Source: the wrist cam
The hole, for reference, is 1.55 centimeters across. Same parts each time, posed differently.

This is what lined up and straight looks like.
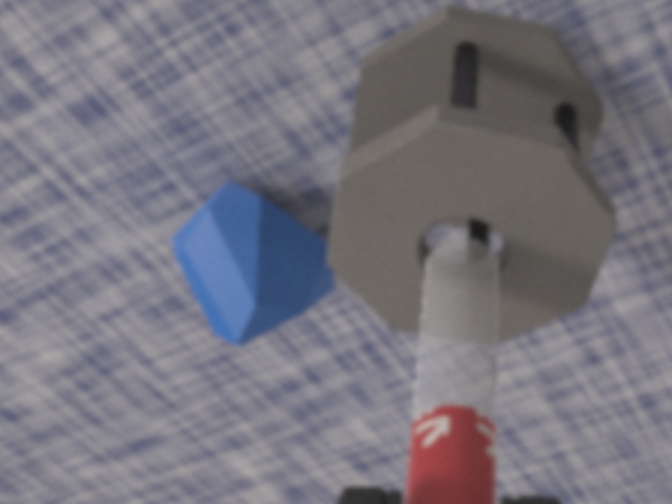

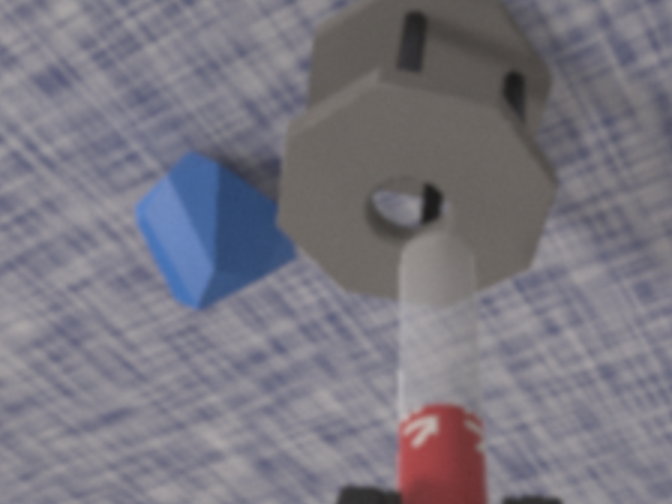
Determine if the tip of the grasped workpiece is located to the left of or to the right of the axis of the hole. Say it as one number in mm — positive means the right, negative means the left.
6.0
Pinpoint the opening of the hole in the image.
(409, 213)

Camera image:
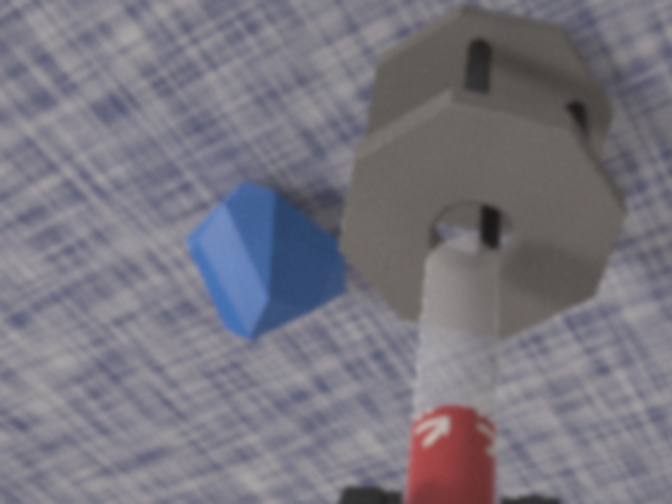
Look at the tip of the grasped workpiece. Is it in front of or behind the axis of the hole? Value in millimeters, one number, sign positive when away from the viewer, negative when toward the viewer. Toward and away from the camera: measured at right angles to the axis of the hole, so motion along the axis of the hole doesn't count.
0.7
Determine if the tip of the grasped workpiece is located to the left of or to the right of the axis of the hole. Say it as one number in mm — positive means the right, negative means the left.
-1.9
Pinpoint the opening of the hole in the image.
(474, 239)

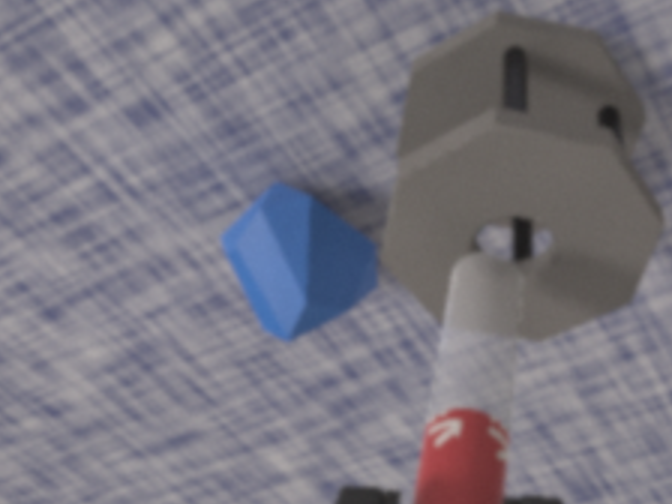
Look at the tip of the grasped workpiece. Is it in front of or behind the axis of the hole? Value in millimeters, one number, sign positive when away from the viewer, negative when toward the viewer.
-0.5
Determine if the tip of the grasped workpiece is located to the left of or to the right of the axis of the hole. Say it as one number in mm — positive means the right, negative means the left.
-5.0
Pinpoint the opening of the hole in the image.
(514, 251)

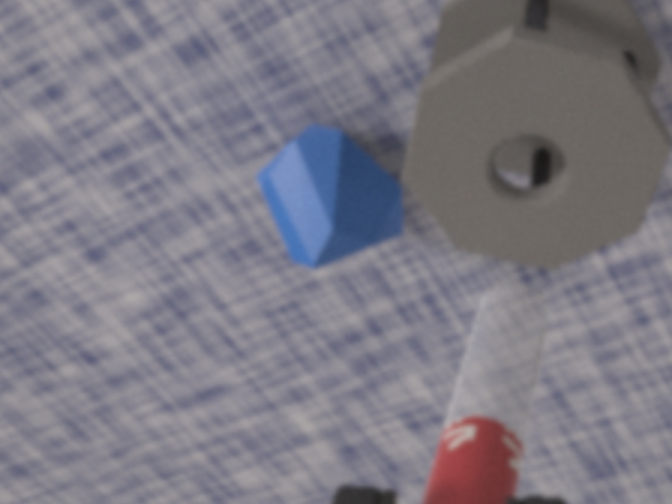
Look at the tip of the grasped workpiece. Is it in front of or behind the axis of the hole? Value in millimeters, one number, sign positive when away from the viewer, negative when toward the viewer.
13.4
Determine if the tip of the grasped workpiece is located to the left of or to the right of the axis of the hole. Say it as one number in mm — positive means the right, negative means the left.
-0.3
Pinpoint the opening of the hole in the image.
(528, 170)

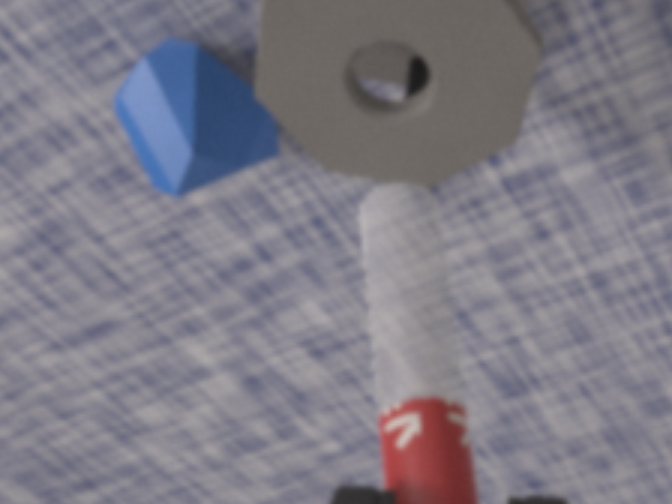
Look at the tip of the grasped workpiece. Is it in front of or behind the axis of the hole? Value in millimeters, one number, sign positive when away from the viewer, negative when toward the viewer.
5.5
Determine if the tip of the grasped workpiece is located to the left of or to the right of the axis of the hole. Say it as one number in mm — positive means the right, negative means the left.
4.3
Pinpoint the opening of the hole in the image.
(390, 82)

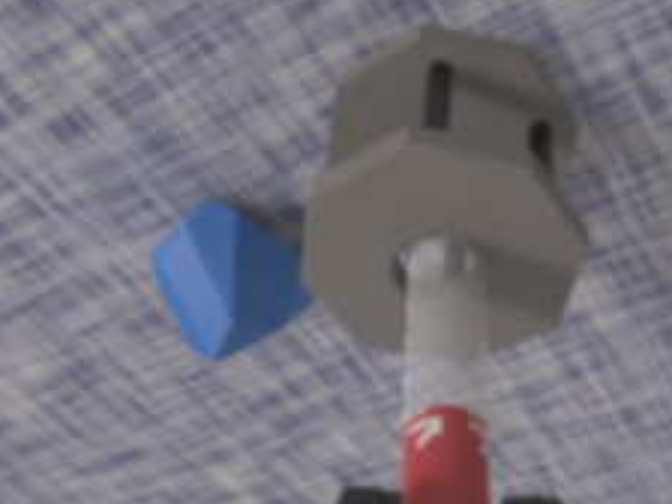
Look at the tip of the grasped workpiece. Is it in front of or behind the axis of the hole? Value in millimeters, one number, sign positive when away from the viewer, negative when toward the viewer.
-3.4
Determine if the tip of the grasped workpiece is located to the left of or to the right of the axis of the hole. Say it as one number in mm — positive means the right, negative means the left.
1.7
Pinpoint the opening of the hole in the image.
(436, 272)

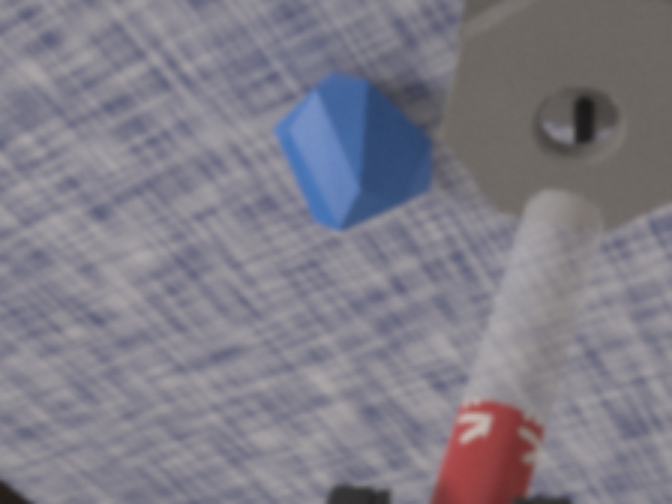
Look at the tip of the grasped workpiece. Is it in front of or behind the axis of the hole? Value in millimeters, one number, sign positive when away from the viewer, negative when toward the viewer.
1.3
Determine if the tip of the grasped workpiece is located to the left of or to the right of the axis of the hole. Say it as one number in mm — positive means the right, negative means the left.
-2.2
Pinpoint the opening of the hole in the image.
(579, 127)
